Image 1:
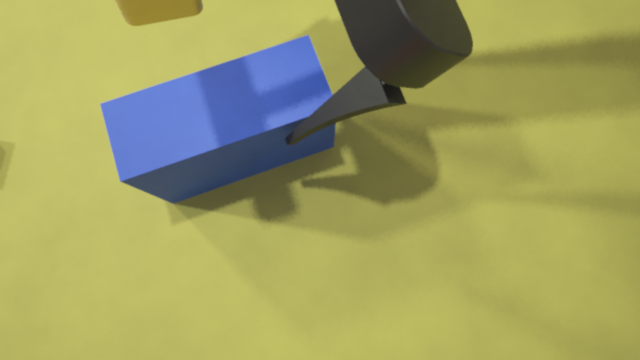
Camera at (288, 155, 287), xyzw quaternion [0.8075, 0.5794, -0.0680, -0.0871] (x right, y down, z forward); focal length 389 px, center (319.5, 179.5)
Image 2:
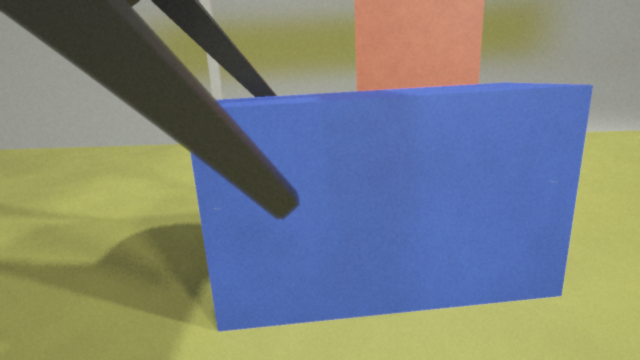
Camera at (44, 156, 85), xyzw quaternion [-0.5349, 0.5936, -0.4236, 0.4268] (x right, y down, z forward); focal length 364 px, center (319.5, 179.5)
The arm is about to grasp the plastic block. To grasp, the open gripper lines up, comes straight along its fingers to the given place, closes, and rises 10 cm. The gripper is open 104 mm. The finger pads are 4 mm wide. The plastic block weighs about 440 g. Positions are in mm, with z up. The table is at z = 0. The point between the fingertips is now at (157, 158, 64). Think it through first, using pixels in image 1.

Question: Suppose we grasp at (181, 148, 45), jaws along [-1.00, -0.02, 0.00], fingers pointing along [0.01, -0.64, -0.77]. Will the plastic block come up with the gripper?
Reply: Open fingertips: (239, 48) and (287, 187)
Their height above the table: 45 mm
Way in: clear.
The fingers overlap it by 44 mm from their tips.
Width at the pads: 48 mm
Once gripped, the pads press on it head-on.
Weight: about 440 g
Center of mass: (233, 128)
The pads can hold that.
Answer: Yes.
